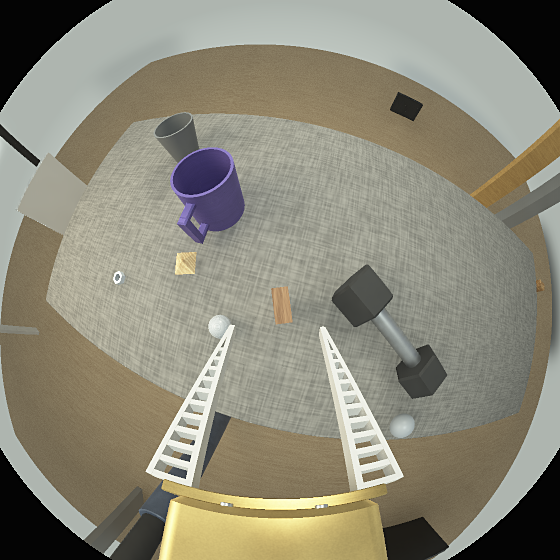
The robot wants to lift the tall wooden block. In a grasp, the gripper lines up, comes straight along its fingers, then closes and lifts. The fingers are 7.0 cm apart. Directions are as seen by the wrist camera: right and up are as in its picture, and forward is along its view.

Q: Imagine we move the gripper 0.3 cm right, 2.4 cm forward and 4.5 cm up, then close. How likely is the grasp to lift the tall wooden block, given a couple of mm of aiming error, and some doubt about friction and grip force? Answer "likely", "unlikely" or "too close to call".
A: too close to call
